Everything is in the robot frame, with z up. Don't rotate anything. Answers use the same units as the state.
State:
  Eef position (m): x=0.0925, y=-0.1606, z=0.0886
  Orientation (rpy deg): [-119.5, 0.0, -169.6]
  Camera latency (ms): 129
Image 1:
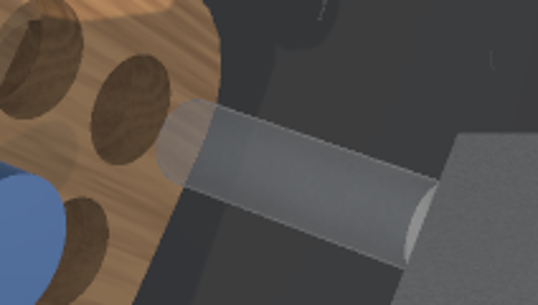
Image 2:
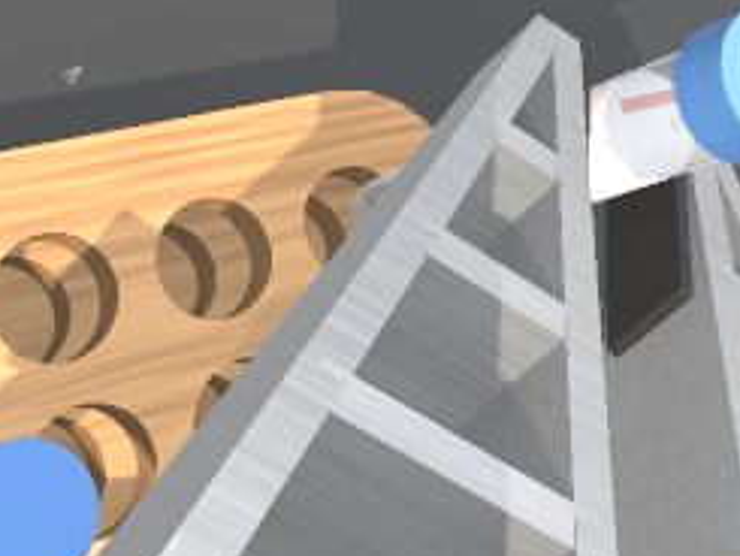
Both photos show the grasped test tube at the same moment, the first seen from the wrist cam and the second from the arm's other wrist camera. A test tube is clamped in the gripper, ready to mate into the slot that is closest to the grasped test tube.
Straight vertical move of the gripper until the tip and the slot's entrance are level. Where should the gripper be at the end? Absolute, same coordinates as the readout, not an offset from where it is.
x=0.0925, y=-0.1606, z=0.0791
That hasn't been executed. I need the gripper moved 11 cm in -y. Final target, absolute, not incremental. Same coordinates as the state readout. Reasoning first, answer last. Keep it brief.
Now at x=0.0925, y=-0.1606, z=0.0886
Move by x=0.0000, y=-0.1100, z=0.0000
x: 0.0925 + 0.0000 = 0.0925
y: -0.1606 - 0.1100 = -0.2706
z: 0.0886 + 0.0000 = 0.0886
Final answer: x=0.0925, y=-0.2706, z=0.0886
